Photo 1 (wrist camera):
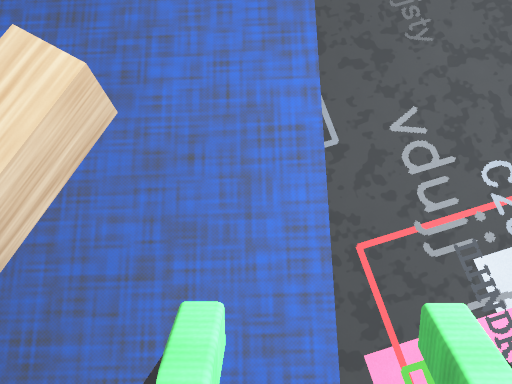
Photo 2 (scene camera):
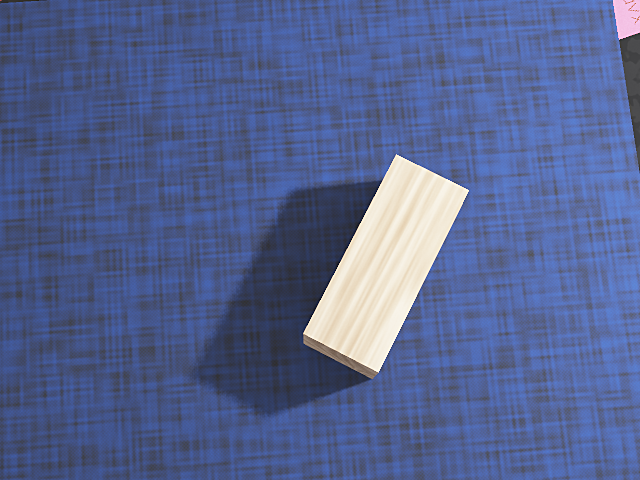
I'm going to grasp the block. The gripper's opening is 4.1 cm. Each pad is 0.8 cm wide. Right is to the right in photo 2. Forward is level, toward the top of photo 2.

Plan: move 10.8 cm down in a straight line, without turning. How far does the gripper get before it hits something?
All the way
